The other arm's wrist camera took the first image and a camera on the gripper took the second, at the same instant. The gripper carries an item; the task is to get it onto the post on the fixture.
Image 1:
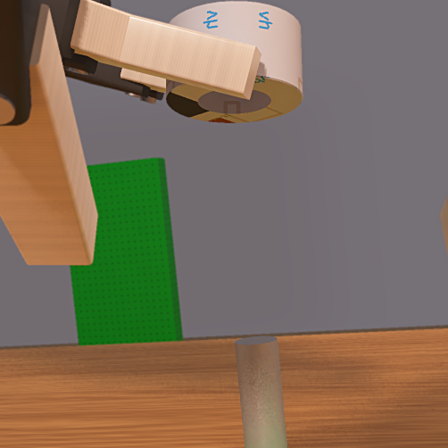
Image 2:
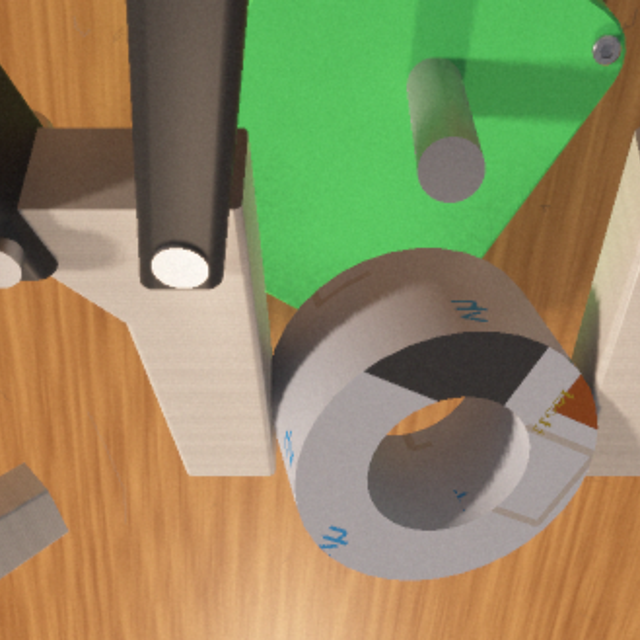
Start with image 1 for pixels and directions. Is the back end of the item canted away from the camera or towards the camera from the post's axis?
away
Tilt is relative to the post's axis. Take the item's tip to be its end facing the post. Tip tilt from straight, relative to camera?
13° toward the camera.
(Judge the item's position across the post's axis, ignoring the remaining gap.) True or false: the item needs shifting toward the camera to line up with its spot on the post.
False
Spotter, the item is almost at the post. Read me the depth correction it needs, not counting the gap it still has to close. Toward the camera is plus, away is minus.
-9.5 mm
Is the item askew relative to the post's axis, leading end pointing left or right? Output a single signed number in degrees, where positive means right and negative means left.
-4
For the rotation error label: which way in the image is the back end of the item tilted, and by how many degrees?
Right, 4°
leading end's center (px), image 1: (234, 101)
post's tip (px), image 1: (255, 340)
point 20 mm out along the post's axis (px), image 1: (248, 260)
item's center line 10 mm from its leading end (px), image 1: (233, 60)
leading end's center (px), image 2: (405, 374)
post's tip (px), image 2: (451, 170)
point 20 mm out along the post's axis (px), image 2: (461, 223)
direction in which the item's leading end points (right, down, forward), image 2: [-0.23, -0.62, 0.75]
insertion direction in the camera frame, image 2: [0.00, -0.60, 0.80]
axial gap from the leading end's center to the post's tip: 57.6 mm
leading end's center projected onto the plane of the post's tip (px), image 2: (391, 180)
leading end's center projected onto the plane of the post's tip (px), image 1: (257, 347)
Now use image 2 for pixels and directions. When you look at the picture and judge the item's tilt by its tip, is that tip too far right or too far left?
The tip is too far left.
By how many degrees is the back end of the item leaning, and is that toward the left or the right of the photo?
13°, toward the right.
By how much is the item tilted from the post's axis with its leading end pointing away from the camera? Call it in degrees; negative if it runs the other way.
-5
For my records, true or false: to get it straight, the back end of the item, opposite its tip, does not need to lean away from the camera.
True
